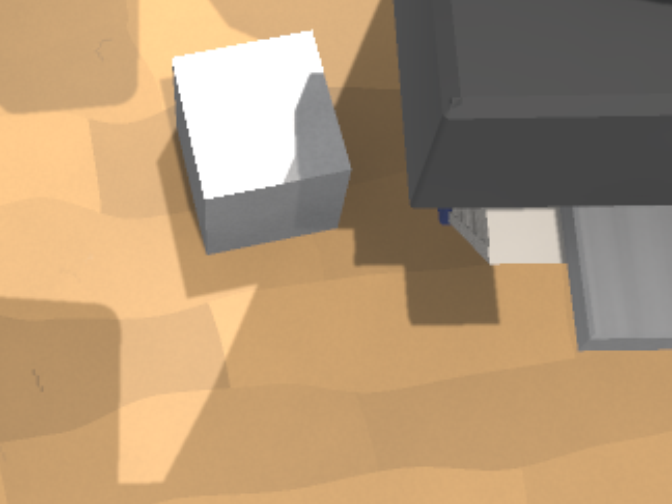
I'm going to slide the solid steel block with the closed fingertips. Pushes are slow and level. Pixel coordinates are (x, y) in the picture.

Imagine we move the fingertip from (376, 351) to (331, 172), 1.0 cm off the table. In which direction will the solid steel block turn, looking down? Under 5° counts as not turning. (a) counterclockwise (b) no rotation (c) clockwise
a
